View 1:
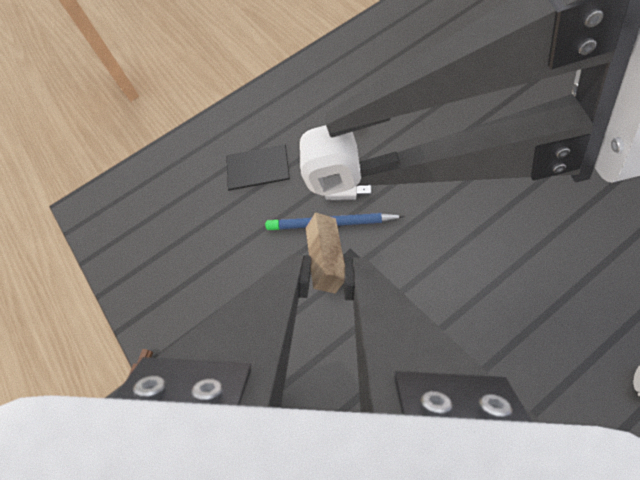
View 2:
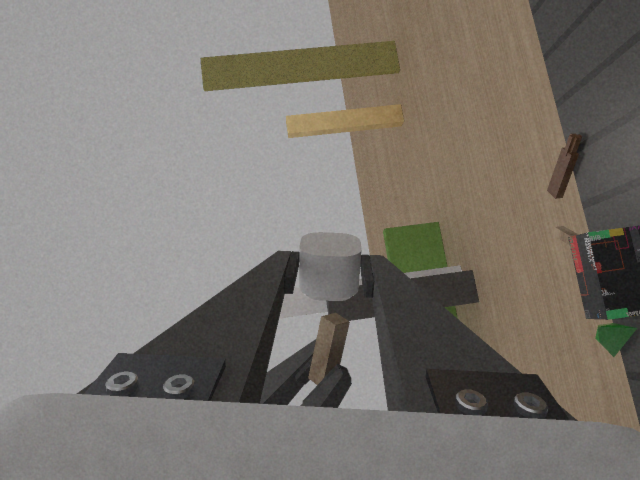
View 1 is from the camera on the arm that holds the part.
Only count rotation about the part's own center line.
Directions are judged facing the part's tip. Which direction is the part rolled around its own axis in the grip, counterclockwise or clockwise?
Counterclockwise

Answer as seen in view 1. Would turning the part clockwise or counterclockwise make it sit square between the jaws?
Counterclockwise

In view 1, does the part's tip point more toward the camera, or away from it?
Away
